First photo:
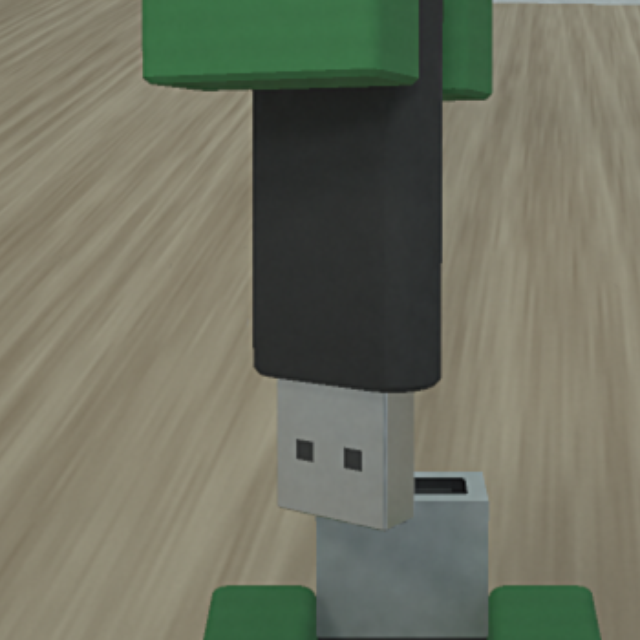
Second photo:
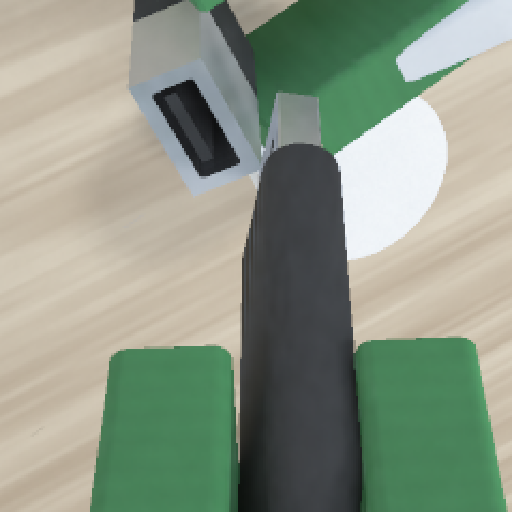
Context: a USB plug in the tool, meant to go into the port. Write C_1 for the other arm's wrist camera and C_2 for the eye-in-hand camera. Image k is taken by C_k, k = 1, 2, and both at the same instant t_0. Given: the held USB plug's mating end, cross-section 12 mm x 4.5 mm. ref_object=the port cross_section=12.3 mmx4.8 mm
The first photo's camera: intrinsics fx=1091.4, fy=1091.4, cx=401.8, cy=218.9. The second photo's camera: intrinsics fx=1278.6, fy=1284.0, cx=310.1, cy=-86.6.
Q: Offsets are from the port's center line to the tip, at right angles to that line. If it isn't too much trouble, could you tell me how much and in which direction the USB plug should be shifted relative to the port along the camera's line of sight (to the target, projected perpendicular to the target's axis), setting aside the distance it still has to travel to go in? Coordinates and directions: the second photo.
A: 1.7 mm toward the camera

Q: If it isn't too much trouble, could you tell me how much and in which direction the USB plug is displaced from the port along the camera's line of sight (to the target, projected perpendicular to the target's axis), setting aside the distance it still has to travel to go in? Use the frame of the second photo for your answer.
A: 1.7 mm away from the camera

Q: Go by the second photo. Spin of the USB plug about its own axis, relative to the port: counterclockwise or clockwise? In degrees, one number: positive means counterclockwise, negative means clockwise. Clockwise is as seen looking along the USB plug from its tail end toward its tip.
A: -34

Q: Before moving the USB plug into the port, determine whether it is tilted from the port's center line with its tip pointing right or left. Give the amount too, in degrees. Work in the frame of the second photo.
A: 3° right

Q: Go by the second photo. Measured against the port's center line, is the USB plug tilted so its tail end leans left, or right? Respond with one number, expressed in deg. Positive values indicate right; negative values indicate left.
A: -3

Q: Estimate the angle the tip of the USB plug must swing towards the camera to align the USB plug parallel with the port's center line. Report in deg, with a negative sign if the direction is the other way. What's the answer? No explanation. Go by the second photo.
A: -1

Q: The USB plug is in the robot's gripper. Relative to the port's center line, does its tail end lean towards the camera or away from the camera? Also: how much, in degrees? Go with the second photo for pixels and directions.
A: 1° away
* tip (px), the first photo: [344, 513]
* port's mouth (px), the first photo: [402, 485]
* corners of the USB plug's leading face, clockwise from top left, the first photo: [275, 508], [307, 495], [415, 519], [385, 533]
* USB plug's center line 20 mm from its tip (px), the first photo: [344, 287]
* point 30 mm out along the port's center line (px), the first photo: [402, 172]
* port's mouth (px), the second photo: [197, 129]
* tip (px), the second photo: [287, 138]
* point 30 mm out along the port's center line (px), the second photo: [198, 340]
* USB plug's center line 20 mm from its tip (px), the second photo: [291, 271]
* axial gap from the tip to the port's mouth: 0.04 cm
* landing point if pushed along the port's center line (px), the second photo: [287, 135]
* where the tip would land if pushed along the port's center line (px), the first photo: [344, 518]
